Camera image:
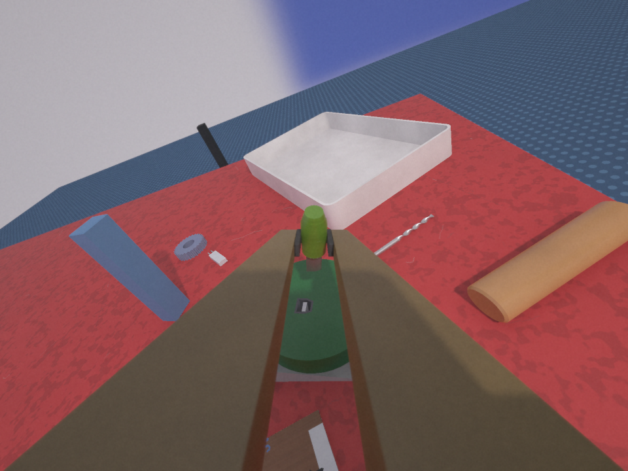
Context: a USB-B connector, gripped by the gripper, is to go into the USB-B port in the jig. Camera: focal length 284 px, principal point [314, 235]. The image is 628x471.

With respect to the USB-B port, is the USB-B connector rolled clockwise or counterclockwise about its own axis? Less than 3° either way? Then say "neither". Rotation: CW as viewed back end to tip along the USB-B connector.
counterclockwise
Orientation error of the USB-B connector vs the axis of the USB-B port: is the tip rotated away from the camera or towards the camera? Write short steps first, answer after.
If it were straight, the USB-B connector would be seen about 45° from end-on
It's seen about 40° from end-on
Its back end leans 45 - 40 = 5° towards the camera, so its tip points away from the camera
Final answer: away
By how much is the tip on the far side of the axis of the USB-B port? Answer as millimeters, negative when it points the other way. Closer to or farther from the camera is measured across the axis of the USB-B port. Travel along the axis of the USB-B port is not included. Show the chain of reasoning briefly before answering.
Tip at [314, 265], USB-B port at [304, 305]
Gap along the axis ≈ 32.9 mm
Pushed straight in, it lands at [320, 305]
Its miss has a component of 3.0 px towards the camera
Scale that way ≈ 1.43 px/mm
Offset = 3.0 / 1.43 = 2.1 mm
Final answer: -2.1
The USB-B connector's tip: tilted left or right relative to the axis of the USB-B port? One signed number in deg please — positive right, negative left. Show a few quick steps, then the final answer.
Tip at [314, 265]
30 mm back along its center line: [314, 219]
If it were straight, that would be at [305, 217]
The difference has a component of 7.1 px right
At about 2.33 px/mm, that's 7.1 / 2.33 = 3.0 mm
Its back end leans asin(3.0 / 30) = 6° that way, so its tip points left
Final answer: -6
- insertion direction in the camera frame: [0.12, 0.76, 0.64]
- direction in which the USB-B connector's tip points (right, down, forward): [0.00, 0.72, 0.70]
